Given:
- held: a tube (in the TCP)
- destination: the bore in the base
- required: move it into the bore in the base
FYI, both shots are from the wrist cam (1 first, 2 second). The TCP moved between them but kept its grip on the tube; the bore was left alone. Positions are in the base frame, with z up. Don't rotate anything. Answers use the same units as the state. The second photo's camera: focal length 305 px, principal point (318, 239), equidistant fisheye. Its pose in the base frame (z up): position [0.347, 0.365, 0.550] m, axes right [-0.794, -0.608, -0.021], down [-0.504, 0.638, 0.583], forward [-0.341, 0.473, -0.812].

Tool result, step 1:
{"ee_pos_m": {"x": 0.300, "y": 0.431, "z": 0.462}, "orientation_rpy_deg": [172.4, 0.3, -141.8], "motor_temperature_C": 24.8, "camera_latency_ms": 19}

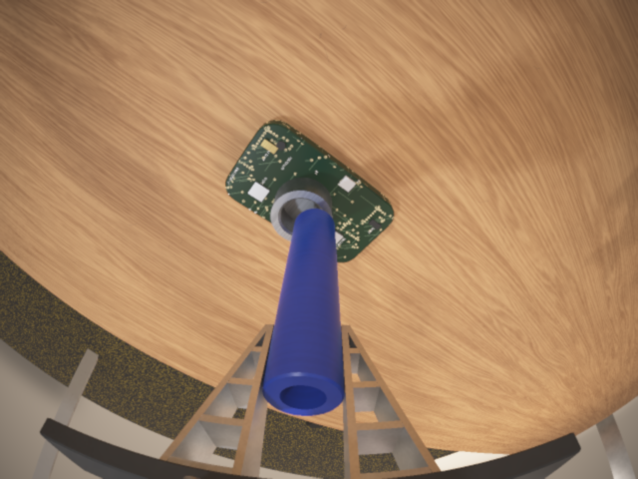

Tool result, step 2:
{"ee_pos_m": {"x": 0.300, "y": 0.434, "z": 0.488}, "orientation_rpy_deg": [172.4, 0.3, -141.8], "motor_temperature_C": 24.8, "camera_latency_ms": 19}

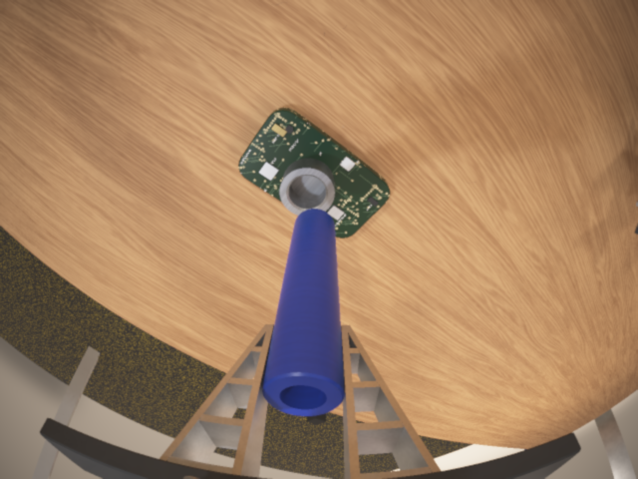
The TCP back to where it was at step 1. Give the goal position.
{"x": 0.300, "y": 0.431, "z": 0.462}

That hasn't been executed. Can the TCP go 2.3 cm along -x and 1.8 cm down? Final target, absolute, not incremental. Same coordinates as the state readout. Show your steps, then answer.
Now at {"x": 0.300, "y": 0.434, "z": 0.488}
Move by {"x": -0.023, "y": 0.000, "z": -0.018}
x: 0.300 - 0.023 = 0.277
y: 0.434 + 0.000 = 0.434
z: 0.488 - 0.018 = 0.470
Answer: {"x": 0.277, "y": 0.434, "z": 0.470}
